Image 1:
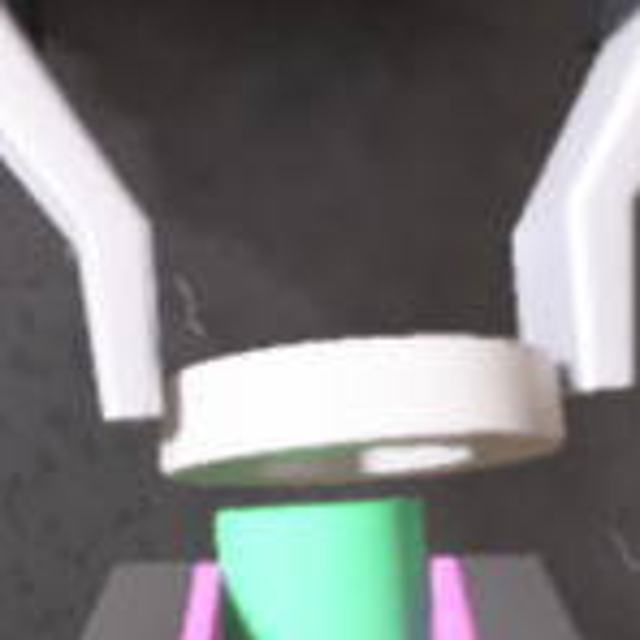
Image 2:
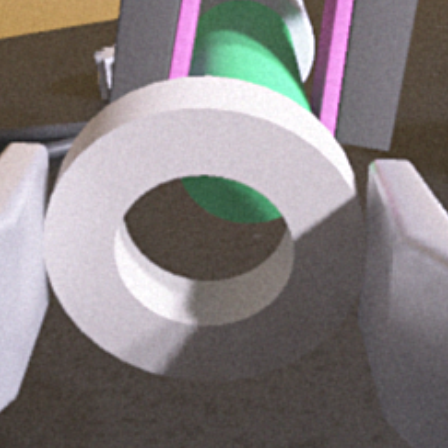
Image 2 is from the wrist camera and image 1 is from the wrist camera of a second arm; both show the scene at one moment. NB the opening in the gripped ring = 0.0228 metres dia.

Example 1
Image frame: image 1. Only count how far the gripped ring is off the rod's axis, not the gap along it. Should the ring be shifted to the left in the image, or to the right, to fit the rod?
It should be shifted to the left.
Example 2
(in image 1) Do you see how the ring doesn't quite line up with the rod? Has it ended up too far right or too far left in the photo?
It's ended up too far right.
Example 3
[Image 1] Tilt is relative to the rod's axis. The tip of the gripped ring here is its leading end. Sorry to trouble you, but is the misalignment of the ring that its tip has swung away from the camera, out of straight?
No
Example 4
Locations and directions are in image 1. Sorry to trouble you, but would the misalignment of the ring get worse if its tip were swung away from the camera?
No
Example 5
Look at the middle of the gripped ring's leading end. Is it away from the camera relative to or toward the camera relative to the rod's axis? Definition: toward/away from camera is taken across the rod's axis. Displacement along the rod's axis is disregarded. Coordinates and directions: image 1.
Away
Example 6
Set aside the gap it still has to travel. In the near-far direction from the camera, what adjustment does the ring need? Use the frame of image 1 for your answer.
Move it nearer the camera.
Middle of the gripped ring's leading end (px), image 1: [364, 462]
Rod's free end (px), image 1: [319, 506]
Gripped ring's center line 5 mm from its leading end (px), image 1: [360, 415]
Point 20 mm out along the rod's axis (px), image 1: [305, 305]
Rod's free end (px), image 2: [248, 158]
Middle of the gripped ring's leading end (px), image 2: [205, 211]
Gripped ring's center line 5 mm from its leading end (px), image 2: [204, 233]
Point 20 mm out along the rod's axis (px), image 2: [253, 234]
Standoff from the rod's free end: 4.0 mm
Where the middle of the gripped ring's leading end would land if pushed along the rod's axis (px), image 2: [205, 197]
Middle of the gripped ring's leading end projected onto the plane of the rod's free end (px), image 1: [367, 502]
